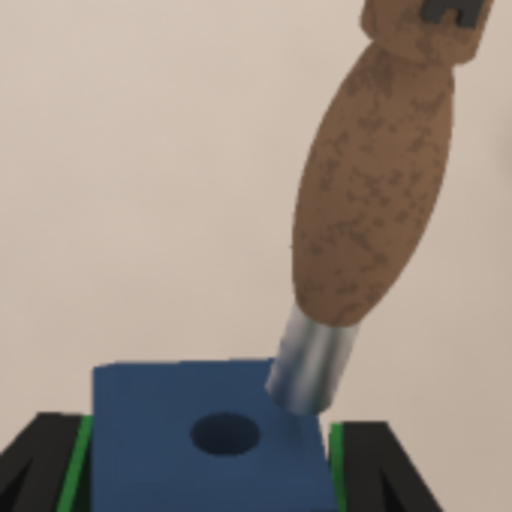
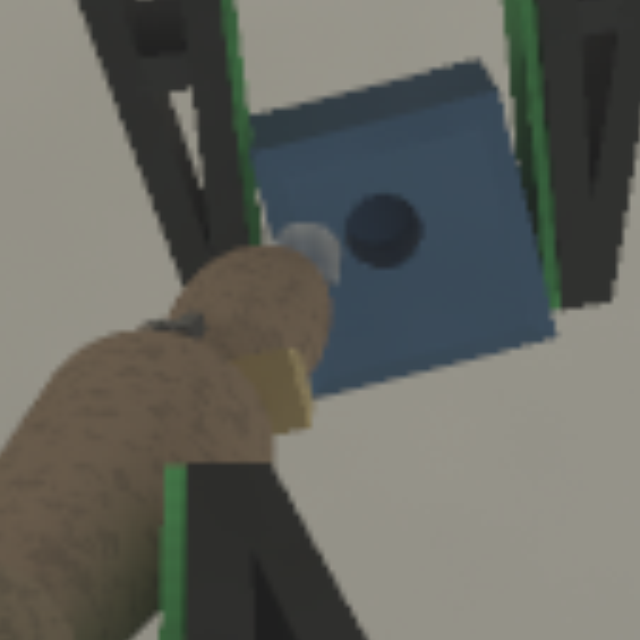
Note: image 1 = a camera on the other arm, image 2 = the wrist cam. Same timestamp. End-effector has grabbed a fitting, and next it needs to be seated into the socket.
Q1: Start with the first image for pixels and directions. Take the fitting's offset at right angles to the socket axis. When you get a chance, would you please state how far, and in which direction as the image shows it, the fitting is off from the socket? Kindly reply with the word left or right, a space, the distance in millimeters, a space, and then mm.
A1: right 5.8 mm

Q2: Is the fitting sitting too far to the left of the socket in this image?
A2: No

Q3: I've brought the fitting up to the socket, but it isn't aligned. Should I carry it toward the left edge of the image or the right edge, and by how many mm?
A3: The left edge, 5.8 mm

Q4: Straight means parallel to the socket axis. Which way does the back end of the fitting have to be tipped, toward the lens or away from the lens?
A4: Away from the lens

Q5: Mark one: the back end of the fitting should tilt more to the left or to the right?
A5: left

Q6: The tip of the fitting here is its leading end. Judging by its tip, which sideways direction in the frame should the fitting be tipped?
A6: Right

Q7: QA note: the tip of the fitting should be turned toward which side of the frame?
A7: Right
